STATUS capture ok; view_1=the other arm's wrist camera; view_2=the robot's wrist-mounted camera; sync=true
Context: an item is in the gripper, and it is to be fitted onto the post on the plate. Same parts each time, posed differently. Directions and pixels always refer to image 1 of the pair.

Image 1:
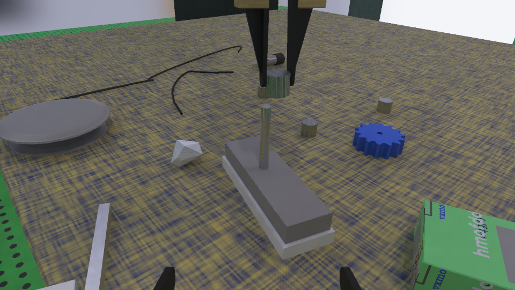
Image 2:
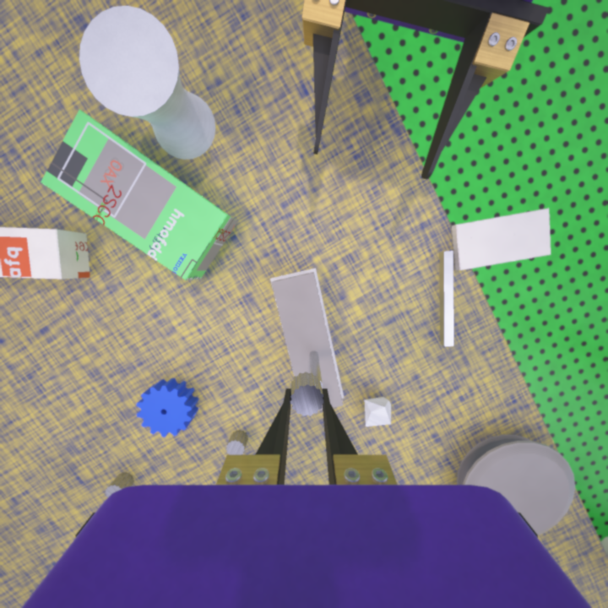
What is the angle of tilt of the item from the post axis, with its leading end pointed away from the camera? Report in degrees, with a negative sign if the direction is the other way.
1

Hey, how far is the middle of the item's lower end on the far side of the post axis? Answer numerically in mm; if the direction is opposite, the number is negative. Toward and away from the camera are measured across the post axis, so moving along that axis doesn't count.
-3.3

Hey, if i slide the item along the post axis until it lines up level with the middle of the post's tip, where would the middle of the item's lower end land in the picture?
(276, 108)

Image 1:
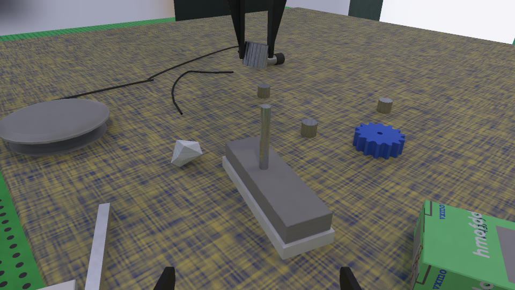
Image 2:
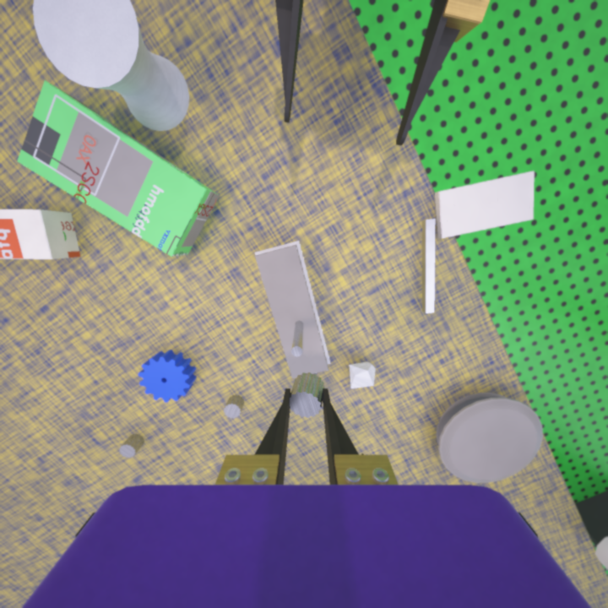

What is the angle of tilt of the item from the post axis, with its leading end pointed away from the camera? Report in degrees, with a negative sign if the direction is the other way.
-10

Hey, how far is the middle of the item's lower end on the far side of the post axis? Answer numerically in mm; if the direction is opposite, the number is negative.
5.2

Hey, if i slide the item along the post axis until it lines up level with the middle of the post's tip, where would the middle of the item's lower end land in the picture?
(253, 103)

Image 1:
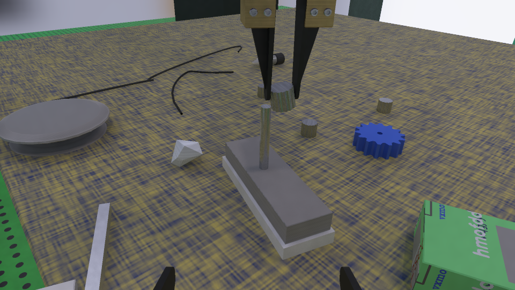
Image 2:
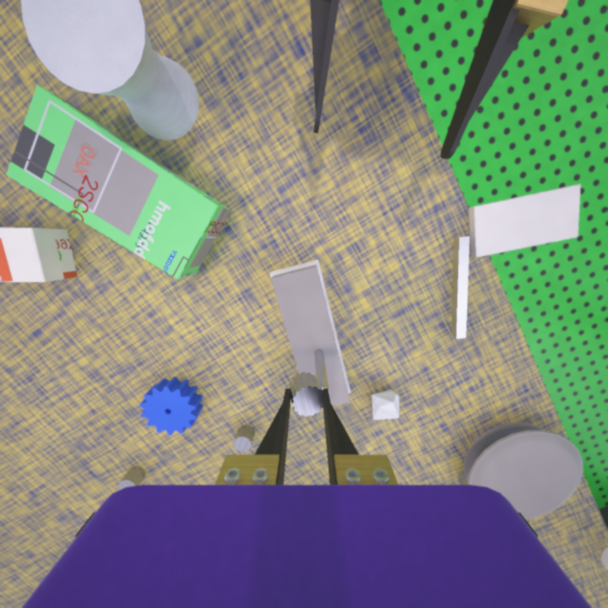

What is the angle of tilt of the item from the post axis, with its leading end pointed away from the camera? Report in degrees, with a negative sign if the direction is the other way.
5

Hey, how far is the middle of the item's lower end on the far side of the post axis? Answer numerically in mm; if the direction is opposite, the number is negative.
-3.1

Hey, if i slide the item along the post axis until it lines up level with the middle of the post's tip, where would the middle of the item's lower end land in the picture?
(283, 108)

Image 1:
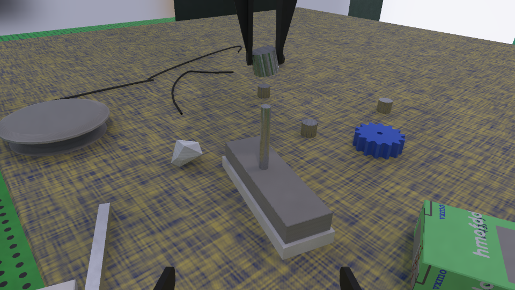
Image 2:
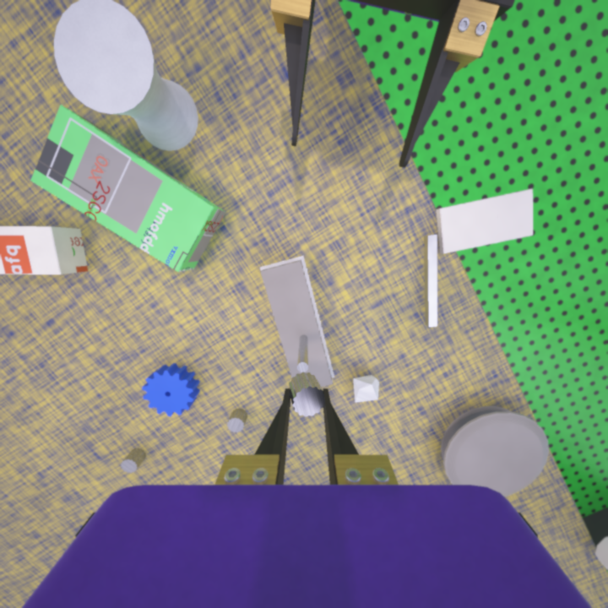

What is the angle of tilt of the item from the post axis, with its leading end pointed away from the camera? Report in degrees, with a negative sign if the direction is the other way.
3

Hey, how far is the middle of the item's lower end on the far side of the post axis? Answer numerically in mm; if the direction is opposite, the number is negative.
-2.1

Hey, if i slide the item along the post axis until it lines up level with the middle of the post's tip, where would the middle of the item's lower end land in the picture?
(265, 107)

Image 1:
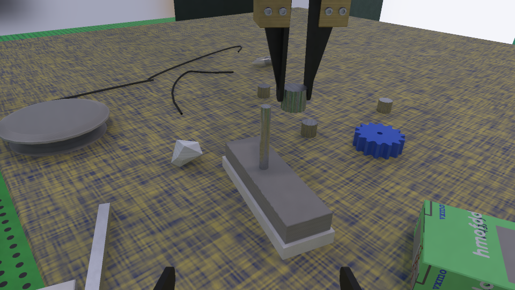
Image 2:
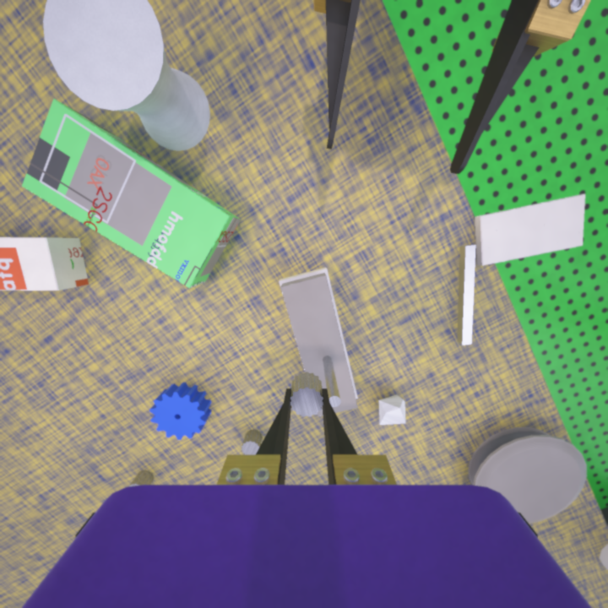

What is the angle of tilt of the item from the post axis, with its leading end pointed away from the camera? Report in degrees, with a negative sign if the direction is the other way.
0

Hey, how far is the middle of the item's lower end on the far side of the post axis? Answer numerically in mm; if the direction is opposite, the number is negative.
-8.0

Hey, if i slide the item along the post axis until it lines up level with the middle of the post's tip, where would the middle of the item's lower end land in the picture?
(292, 112)

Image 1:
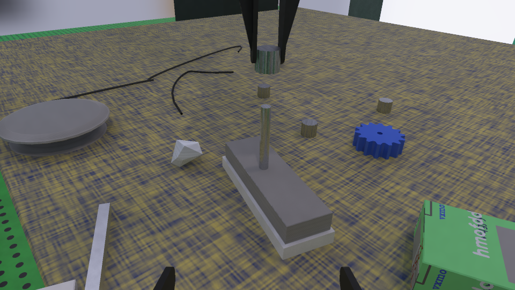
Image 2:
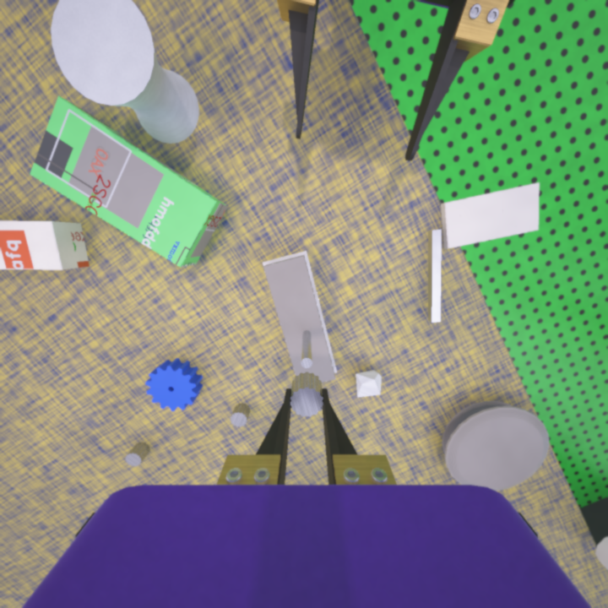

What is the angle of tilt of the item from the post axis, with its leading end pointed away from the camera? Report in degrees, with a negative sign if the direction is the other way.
0

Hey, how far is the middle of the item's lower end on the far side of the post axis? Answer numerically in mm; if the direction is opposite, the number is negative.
0.0

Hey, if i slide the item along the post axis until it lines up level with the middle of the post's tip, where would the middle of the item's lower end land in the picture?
(265, 106)
